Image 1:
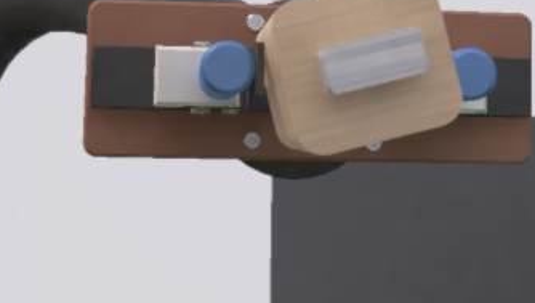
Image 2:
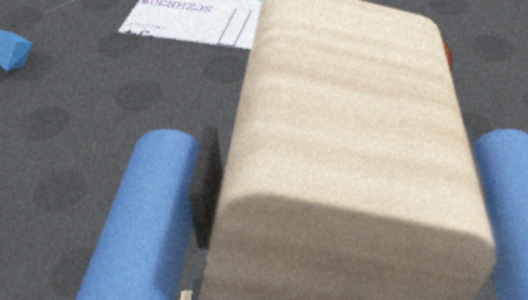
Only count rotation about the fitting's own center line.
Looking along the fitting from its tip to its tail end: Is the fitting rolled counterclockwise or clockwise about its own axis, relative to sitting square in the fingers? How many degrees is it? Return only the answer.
15.2° counterclockwise
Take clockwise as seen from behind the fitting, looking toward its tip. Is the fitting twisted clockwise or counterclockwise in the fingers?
clockwise
